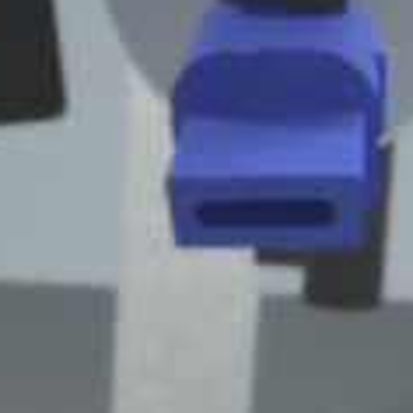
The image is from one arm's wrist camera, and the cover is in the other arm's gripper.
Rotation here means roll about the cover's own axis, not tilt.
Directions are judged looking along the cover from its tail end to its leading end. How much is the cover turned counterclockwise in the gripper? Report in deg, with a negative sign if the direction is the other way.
-6

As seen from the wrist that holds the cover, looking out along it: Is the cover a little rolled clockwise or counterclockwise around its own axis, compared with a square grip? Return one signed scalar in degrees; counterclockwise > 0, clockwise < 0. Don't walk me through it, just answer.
-6

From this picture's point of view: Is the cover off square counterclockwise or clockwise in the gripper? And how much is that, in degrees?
counterclockwise, 6°

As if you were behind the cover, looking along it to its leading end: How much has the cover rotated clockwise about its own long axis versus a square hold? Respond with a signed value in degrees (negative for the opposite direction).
6
